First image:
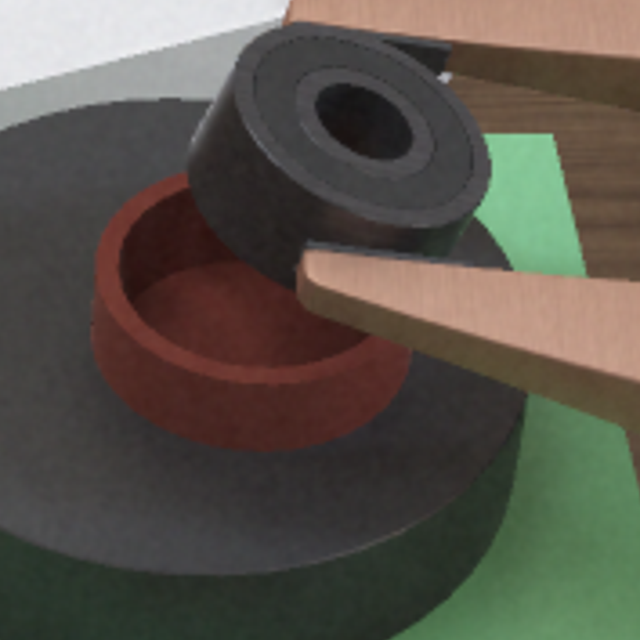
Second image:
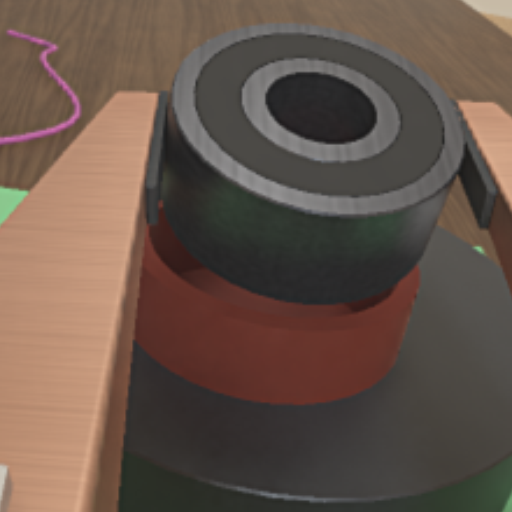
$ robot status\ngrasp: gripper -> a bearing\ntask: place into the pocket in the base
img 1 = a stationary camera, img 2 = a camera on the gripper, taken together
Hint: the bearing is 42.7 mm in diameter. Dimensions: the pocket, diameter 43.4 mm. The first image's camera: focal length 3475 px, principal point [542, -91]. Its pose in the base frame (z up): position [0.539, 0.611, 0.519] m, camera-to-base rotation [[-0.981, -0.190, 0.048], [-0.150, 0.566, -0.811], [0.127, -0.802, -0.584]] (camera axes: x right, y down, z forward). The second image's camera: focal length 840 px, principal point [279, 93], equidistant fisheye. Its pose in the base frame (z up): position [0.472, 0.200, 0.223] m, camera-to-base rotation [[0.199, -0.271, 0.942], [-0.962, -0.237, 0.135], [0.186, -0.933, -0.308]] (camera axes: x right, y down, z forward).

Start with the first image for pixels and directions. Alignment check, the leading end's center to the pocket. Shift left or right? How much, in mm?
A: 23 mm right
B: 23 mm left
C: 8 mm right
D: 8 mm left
D

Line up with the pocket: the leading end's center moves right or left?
Left

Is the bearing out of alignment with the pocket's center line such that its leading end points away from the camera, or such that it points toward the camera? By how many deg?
Toward, 1°

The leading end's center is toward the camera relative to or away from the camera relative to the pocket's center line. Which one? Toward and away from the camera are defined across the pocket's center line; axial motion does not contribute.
Away

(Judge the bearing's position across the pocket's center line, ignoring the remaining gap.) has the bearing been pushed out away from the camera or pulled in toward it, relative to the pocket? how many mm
pushed out away from the camera, 2 mm

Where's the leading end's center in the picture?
[315, 204]

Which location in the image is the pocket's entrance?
[259, 269]

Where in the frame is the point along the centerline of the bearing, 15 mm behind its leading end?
[356, 135]

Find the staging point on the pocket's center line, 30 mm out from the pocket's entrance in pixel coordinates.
[275, 120]

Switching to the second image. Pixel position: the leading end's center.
[298, 196]

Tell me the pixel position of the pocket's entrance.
[276, 244]

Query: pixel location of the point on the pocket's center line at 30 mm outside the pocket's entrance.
[311, 78]

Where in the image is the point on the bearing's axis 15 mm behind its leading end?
[317, 122]

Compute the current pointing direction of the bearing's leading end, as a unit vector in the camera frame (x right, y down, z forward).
[-0.17, 0.78, 0.60]

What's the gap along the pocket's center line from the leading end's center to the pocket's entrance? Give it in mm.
13 mm

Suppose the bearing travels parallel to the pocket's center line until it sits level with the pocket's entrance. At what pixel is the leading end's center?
[282, 268]

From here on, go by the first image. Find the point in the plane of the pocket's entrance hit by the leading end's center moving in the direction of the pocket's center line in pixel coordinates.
[308, 268]
